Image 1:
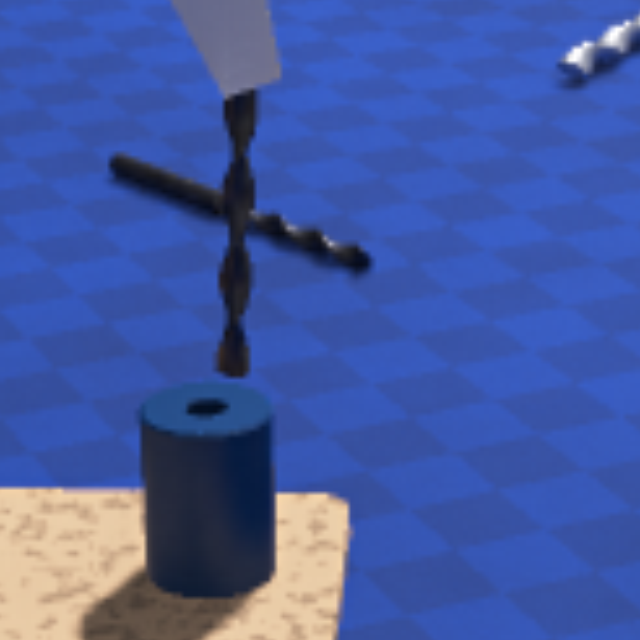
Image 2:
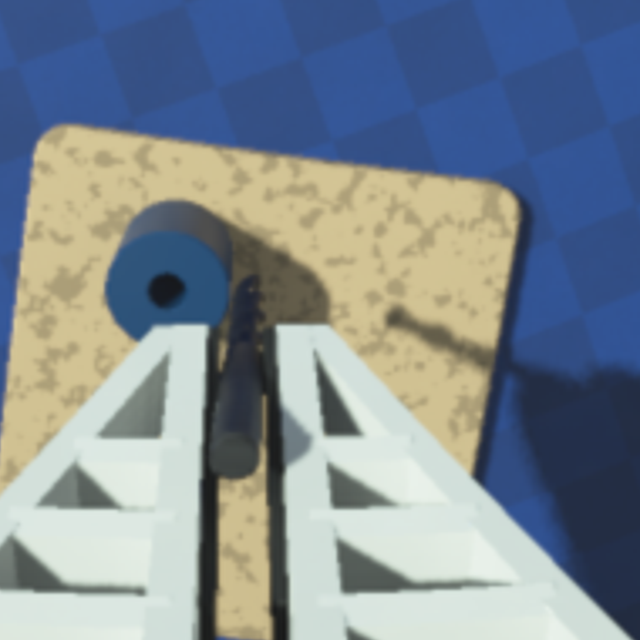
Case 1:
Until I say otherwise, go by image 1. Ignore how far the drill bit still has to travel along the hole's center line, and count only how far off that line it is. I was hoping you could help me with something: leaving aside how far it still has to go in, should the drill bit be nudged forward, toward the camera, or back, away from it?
back
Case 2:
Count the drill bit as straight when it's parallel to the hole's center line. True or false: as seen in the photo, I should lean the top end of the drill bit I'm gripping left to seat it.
True
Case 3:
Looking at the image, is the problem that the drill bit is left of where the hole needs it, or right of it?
It's right of it.
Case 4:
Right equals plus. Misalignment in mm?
3.2 mm
